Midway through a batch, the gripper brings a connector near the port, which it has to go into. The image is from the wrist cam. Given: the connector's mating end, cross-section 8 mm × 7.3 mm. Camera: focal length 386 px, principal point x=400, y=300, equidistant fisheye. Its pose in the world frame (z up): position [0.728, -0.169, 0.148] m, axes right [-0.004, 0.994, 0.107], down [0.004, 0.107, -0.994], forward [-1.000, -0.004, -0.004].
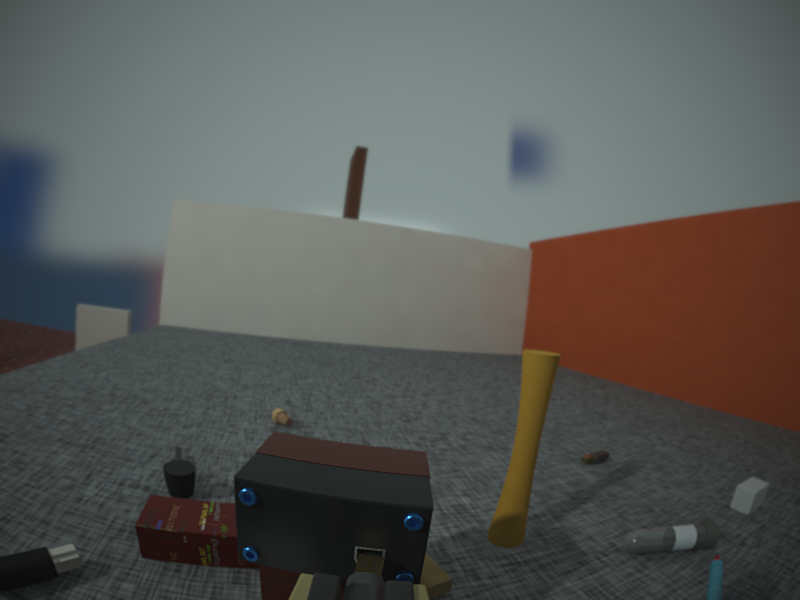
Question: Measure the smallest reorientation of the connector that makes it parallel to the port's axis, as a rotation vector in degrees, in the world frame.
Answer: [0, 0, 2]
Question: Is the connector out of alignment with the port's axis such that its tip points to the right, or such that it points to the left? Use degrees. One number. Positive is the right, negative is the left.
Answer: 2
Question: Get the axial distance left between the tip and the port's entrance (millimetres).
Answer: 2.0 mm
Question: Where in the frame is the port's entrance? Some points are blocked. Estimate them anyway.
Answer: x=369, y=558
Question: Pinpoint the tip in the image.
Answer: x=370, y=563
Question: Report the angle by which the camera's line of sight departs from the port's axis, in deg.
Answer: 39°
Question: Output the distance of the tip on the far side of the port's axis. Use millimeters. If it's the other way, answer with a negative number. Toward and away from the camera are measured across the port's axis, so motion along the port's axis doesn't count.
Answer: 0.4
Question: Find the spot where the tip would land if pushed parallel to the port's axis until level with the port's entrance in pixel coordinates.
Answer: x=371, y=559
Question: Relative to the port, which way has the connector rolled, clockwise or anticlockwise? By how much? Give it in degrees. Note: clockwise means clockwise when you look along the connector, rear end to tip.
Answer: 0°
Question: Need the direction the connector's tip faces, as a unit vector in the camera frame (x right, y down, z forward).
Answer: [0.05, 0.00, 1.00]
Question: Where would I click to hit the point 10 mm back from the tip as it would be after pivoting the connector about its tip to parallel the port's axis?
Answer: x=368, y=582
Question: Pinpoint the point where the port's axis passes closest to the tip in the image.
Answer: x=368, y=561
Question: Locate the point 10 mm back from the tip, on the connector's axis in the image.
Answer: x=367, y=582
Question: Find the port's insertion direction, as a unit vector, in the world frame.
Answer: [-1.00, 0.00, 0.00]
